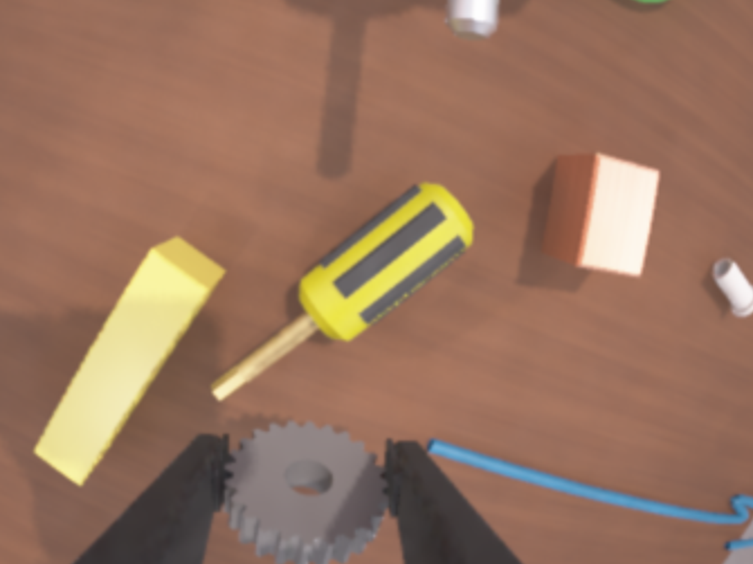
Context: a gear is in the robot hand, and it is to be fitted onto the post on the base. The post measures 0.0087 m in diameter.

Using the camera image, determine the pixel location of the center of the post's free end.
x=470, y=35

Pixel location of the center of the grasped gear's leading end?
x=309, y=477

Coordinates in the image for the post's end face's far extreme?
x=468, y=39

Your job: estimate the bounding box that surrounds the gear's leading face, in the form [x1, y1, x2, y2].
[233, 426, 382, 537]

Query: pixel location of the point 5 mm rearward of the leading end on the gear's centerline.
x=305, y=491

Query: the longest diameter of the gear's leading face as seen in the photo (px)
150

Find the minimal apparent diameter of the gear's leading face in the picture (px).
109

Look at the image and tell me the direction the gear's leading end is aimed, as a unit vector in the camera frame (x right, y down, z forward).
[0.16, -0.90, -0.41]

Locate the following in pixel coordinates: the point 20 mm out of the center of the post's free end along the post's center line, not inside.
x=459, y=152

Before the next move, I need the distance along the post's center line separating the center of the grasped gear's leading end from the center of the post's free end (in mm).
89.8

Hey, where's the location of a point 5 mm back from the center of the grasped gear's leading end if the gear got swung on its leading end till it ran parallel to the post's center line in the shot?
x=306, y=495

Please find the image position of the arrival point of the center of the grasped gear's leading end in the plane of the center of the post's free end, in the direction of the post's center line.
x=360, y=40

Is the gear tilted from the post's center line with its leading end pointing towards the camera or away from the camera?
towards

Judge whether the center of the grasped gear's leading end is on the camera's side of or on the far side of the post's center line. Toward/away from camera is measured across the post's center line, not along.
far side

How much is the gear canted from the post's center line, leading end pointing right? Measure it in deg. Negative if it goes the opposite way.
5

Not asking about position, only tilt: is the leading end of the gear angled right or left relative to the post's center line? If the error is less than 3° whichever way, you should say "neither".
right
